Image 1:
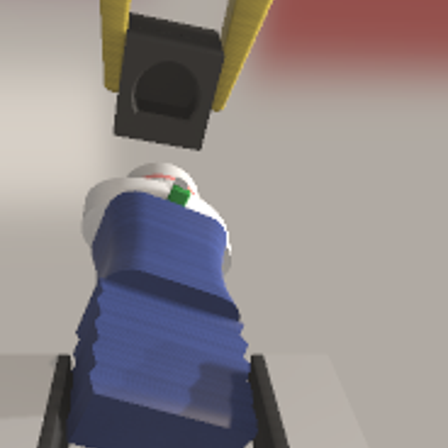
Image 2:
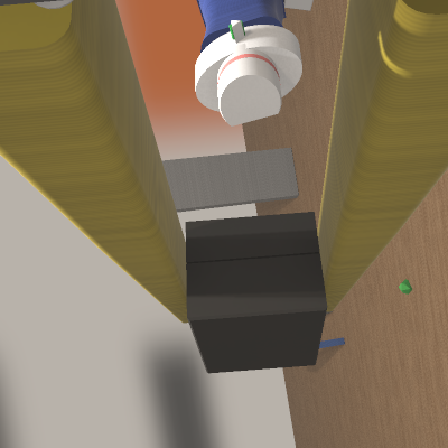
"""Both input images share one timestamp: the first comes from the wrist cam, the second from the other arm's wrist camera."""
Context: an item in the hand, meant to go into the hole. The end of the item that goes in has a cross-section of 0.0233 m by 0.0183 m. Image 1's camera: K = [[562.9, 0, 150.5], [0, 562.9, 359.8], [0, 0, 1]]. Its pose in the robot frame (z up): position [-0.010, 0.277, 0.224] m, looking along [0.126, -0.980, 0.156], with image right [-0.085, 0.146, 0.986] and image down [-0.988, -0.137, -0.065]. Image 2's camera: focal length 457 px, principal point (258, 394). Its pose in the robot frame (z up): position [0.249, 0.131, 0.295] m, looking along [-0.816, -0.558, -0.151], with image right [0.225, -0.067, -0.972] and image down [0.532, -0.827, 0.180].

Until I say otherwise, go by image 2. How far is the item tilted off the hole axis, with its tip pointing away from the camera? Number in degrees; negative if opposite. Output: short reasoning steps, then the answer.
Tip at (250, 105)
50 mm back along its center line: (242, 16)
If it were straight, that would be at (242, 16)
The difference has a component of 0.0 px toward the camera
At about 2.79 px/mm, that's 0.0 / 2.79 = 0.0 mm
Its back end leans asin(0.0 / 50) = 0° that way
Answer: 0

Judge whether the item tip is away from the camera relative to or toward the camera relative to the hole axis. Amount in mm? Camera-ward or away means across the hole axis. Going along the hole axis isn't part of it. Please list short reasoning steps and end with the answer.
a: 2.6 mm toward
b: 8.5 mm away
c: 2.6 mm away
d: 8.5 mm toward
Image 2: tip at (250, 105), hole at (252, 257)
Image 1: tip at (157, 198), hole at (166, 97)
Let g be the gap along the axis, d the offset away from image 2's camera, and s the offset to the right in image 2
s ≈ 3.2 mm
In image 2 it looks 53.0 mm out along the axis: 0.8 g - 0.6 d + 0.01 s = 53.0
In image 1 it looks 26.1 mm out along the axis: 0.36 g + 0.9 d - 0.25 s = 26.1
Solving: g = 68.2 mm, d = 2.6 mm
Answer: c

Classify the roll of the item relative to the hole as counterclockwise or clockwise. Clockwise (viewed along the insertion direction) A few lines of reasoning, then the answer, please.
Across its tip, its midline runs from (221, 113) to (279, 96)
Matched to the hole, that would run from (220, 107) to (280, 102)
So it's rolled about 12° clockwise
Answer: Clockwise
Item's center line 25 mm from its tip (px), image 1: (158, 249)
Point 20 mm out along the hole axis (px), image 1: (167, 120)
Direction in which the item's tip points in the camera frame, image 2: [0.07, 0.94, -0.35]
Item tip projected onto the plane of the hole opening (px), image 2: (263, 261)
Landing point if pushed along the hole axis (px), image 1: (156, 103)
